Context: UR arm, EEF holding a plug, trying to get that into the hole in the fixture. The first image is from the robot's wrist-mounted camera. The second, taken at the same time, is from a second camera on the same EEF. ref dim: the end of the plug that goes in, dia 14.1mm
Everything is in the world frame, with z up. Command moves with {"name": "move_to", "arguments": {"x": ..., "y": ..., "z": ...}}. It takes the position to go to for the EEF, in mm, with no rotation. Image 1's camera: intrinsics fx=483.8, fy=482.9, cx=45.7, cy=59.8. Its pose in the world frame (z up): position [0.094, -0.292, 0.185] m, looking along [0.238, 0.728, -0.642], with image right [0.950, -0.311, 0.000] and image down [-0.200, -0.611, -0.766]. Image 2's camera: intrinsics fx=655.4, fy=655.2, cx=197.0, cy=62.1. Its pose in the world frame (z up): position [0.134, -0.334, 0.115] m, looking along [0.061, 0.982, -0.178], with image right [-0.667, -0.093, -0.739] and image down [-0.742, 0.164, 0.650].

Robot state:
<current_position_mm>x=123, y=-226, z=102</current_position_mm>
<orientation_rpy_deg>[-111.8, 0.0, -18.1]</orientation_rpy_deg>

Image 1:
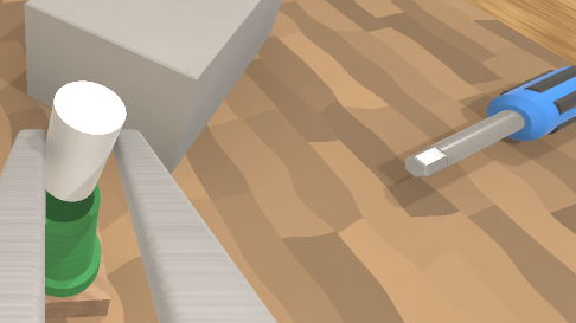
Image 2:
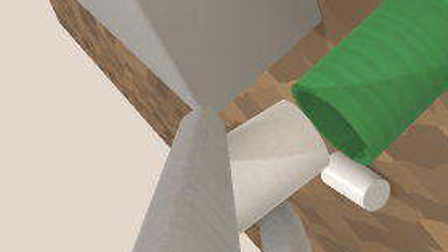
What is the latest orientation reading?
[-111.8, 0.0, -18.1]
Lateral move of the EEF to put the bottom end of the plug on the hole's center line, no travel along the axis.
{"name": "move_to", "arguments": {"x": 121, "y": -227, "z": 102}}
